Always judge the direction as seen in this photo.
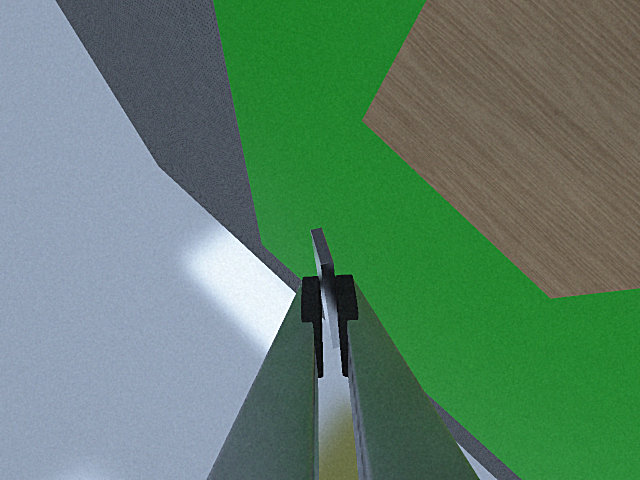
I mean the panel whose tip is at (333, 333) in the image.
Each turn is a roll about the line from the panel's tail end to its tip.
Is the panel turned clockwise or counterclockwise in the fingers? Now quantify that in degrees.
counterclockwise, 12°

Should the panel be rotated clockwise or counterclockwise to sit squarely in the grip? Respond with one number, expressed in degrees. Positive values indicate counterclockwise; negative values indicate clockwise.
-12
